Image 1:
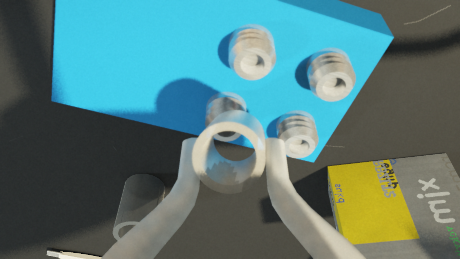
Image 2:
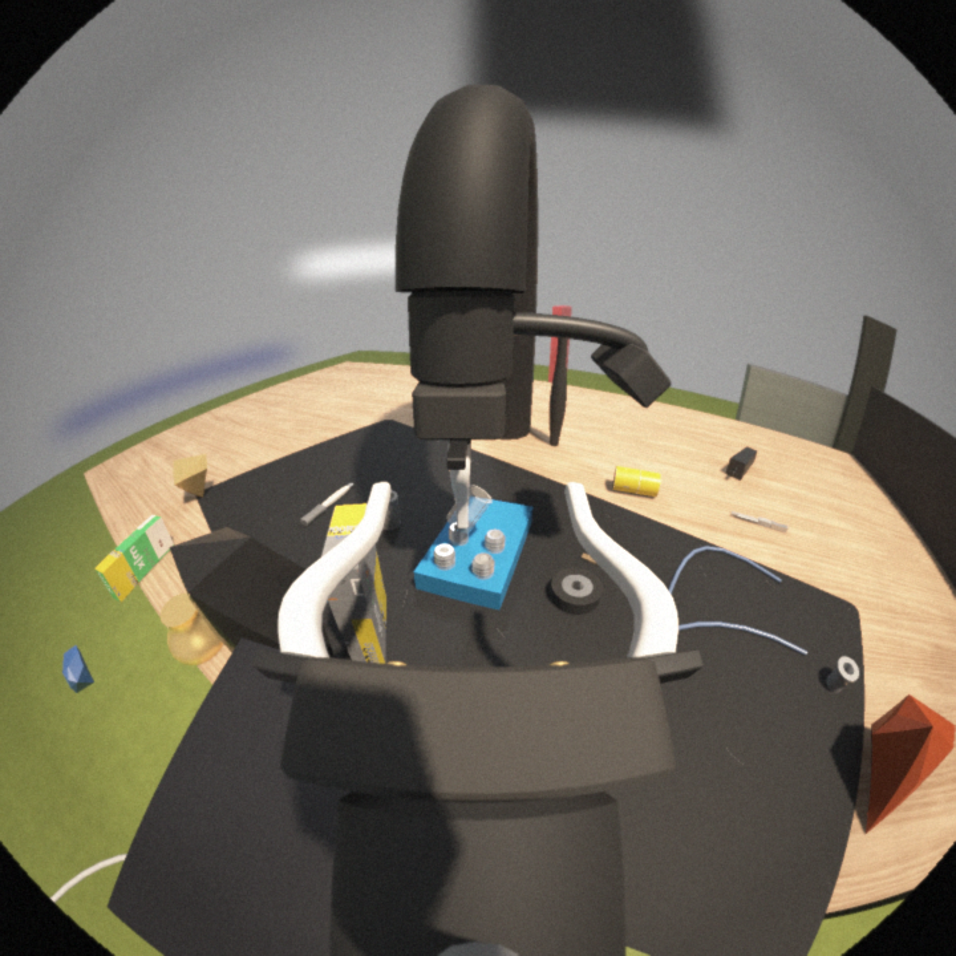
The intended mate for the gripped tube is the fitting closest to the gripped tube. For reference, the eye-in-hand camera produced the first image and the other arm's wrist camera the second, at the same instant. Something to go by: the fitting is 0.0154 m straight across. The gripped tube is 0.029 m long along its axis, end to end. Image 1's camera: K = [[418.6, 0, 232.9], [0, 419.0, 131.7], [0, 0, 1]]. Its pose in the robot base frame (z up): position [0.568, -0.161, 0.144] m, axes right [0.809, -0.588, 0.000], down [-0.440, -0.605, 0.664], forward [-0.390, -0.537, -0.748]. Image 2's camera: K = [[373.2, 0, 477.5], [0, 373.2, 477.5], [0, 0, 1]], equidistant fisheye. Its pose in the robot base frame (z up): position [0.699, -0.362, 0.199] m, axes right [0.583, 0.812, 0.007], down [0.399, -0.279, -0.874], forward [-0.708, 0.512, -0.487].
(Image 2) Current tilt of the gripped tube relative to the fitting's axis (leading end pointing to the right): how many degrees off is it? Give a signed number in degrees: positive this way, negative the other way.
-32.2
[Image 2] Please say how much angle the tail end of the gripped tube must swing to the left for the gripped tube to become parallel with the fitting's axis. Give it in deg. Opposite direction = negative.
32.2
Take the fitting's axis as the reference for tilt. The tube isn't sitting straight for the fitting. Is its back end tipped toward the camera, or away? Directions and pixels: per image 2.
Away
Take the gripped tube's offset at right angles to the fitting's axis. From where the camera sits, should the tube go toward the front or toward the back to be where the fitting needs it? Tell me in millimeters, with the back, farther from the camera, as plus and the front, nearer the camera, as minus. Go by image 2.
+3.5 mm
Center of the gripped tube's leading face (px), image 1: (235, 139)
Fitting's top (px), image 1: (226, 129)
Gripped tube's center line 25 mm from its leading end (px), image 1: (229, 154)
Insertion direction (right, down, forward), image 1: [0.00, -0.66, 0.75]
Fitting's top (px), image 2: (458, 526)
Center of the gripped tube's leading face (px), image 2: (458, 523)
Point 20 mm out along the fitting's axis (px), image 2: (458, 504)
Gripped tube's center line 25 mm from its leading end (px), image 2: (476, 498)
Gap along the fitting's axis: 5.5 mm
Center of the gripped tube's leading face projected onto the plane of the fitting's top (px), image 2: (458, 529)
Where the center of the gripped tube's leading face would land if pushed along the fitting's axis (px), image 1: (235, 128)
